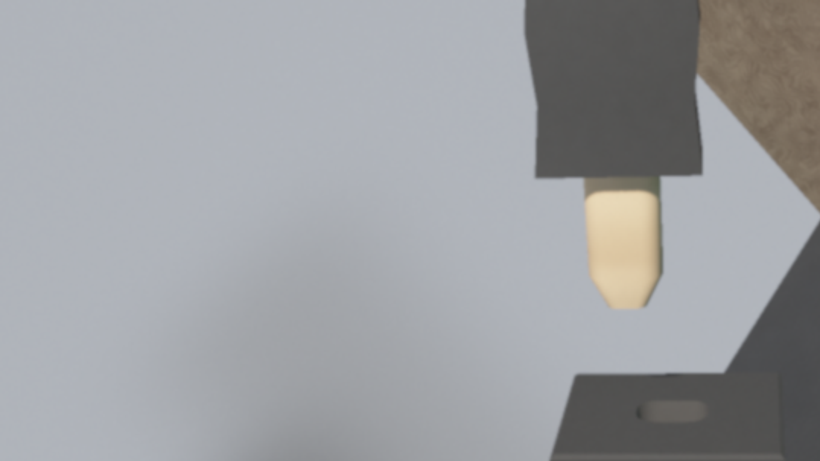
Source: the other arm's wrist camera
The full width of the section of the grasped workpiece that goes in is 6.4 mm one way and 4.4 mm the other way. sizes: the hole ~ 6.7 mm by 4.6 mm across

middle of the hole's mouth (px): (672, 411)
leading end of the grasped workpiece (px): (627, 304)
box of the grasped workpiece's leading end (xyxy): [608, 299, 647, 308]
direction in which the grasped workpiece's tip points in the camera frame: [0.02, 0.90, 0.44]
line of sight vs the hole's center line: 65 degrees
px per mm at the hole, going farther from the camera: 4.6
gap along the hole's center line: 11 mm
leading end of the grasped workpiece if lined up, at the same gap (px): (668, 296)
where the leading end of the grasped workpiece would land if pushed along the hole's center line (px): (633, 419)
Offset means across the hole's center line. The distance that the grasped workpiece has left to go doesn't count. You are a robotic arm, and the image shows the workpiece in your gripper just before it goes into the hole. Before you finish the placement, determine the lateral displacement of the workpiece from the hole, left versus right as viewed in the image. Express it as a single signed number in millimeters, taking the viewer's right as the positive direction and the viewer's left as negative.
-4 mm
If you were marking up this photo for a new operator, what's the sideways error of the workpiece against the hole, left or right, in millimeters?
Left, 4 mm
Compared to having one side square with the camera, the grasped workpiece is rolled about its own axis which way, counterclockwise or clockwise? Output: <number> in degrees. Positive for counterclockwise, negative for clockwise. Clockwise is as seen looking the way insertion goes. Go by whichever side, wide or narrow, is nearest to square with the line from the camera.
-4
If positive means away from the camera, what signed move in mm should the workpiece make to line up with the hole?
+2 mm
